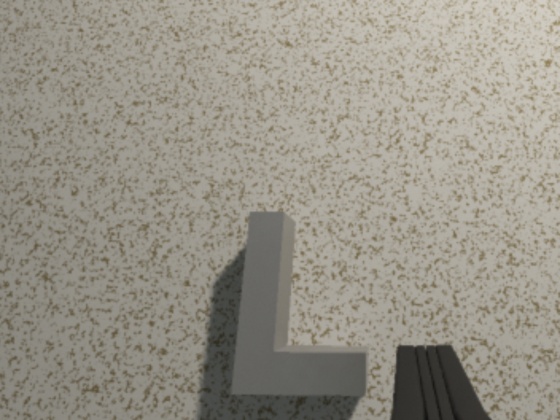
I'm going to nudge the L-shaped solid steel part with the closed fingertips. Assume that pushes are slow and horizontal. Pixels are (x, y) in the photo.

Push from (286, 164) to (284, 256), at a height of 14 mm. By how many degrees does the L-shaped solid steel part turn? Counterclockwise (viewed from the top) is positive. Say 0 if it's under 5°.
0
